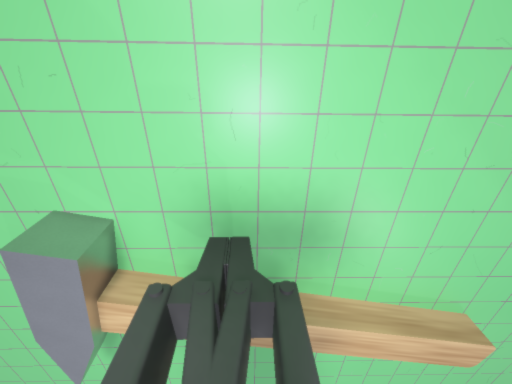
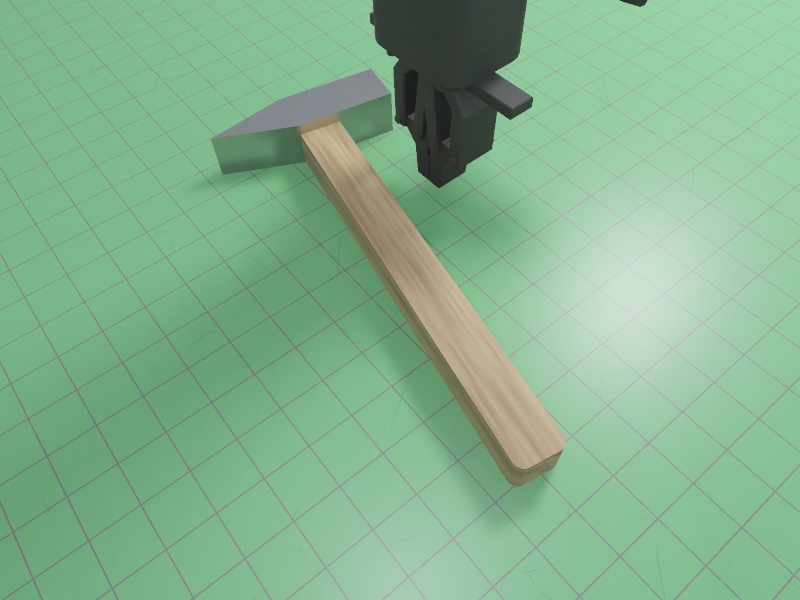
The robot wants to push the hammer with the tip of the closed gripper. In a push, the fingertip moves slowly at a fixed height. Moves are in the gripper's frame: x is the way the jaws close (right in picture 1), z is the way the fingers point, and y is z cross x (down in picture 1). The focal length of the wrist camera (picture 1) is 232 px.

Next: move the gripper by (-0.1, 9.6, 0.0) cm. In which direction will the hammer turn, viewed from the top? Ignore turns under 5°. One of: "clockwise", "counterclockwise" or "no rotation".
clockwise

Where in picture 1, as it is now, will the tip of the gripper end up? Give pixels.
(236, 364)

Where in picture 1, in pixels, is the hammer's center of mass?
(110, 300)

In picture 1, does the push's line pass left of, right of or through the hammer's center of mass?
Right of it

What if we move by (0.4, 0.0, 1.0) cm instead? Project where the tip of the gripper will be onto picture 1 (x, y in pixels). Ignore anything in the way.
(239, 239)

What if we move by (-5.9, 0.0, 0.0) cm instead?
(99, 255)
